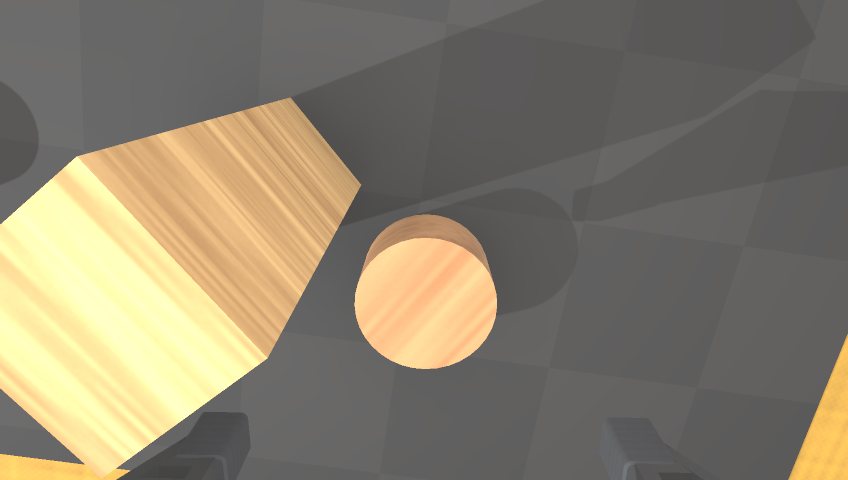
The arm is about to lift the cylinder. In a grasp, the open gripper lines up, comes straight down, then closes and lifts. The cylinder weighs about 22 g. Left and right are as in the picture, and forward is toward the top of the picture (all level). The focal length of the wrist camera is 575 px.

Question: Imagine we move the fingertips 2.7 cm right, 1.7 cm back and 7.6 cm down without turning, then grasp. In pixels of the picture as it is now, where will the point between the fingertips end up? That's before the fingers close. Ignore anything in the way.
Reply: (504, 338)

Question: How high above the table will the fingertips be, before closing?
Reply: 0.7 cm

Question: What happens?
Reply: A finger hits the cylinder on the way in.

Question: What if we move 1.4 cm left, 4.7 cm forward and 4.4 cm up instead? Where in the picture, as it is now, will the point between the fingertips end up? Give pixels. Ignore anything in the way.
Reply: (300, 320)

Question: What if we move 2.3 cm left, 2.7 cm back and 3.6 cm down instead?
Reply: (344, 434)
